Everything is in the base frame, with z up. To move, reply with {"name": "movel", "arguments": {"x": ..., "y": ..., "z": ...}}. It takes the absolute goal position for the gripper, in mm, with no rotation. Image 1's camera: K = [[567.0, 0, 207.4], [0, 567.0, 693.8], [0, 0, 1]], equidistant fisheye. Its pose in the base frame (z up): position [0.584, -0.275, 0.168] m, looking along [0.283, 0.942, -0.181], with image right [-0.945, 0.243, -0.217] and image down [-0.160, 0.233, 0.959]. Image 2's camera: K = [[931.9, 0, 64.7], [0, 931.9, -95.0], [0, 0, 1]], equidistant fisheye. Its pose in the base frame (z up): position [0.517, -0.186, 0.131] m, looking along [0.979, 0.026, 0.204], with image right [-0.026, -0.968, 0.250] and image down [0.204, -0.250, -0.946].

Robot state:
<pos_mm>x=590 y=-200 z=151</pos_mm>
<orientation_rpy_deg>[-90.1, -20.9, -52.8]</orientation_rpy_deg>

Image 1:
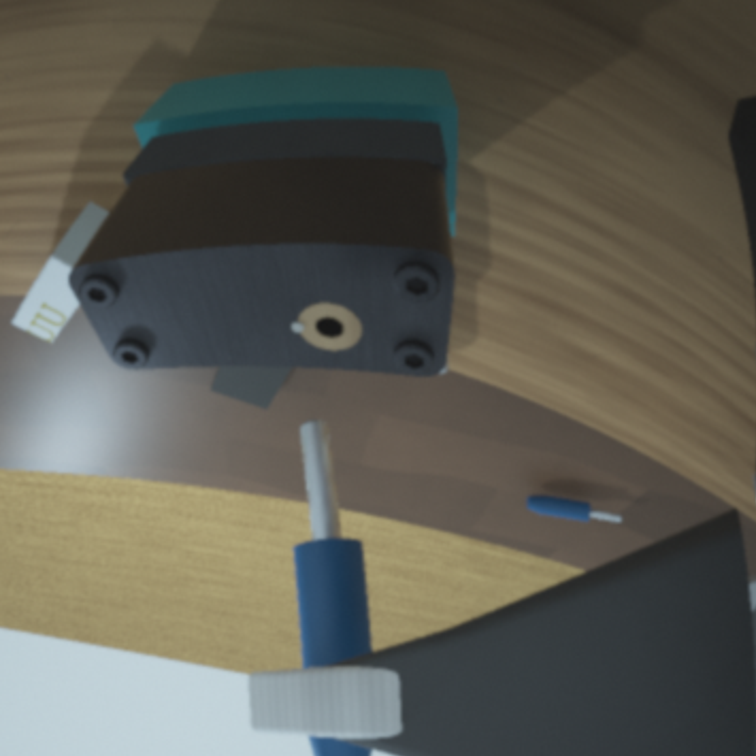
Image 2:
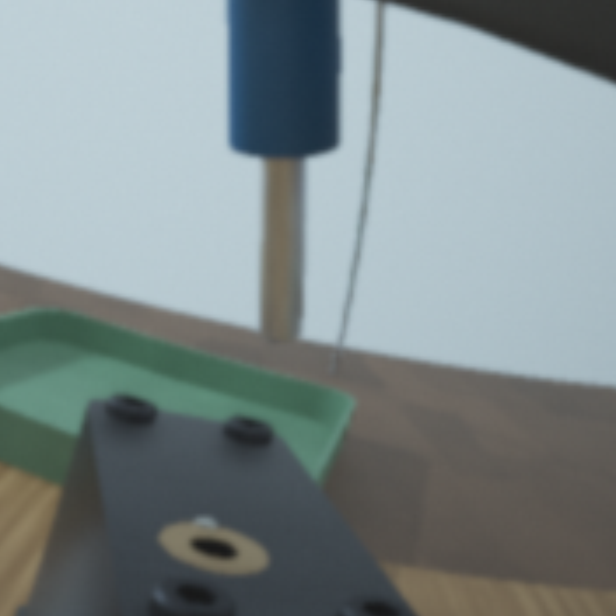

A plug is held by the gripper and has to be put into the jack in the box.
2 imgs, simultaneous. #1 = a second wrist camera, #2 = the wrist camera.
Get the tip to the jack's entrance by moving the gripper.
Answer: {"name": "movel", "arguments": {"x": 590, "y": -200, "z": 129}}

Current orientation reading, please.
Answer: [-90.1, -20.9, -52.8]

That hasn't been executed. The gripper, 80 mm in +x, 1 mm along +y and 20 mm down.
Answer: {"name": "movel", "arguments": {"x": 670, "y": -199, "z": 131}}
